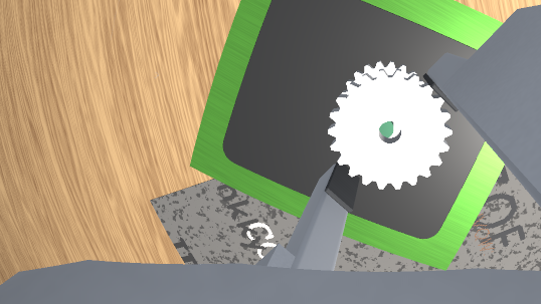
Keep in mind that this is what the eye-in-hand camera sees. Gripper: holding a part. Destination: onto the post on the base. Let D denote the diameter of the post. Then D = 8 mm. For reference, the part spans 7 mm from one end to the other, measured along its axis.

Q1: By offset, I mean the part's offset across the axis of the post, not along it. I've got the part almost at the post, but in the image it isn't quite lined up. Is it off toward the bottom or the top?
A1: top
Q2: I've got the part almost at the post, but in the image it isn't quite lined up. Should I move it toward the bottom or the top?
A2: bottom
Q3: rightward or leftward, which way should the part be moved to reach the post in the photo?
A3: leftward
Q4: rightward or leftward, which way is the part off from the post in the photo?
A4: rightward
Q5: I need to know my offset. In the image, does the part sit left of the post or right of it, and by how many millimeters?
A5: Right of it, 3 mm
